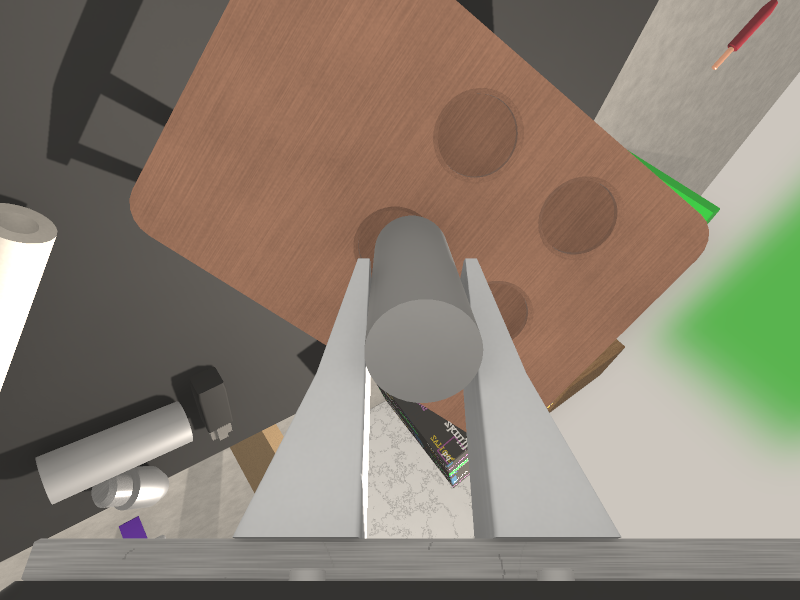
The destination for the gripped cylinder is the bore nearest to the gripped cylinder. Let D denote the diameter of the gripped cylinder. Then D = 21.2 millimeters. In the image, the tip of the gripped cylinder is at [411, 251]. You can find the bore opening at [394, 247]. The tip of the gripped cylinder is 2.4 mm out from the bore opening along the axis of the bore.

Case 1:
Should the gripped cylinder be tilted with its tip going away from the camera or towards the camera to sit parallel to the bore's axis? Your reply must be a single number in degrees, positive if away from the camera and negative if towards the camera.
1
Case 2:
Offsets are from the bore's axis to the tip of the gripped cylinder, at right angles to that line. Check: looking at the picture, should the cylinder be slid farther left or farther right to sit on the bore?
Farther left
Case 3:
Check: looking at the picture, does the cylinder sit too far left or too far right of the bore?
Too far right
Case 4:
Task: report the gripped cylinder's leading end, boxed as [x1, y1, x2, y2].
[374, 215, 447, 285]
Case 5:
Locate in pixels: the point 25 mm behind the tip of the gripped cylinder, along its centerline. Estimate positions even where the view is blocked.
[415, 283]
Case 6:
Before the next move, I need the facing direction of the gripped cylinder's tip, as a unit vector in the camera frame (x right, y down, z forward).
[-0.01, -0.39, 0.92]
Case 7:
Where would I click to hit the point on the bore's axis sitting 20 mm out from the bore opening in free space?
[394, 270]
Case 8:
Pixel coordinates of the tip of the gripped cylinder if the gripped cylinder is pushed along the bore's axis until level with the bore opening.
[410, 249]
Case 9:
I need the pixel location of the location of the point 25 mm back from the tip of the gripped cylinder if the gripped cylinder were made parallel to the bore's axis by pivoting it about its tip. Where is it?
[414, 281]
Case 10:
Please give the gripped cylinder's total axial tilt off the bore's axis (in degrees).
1 degree
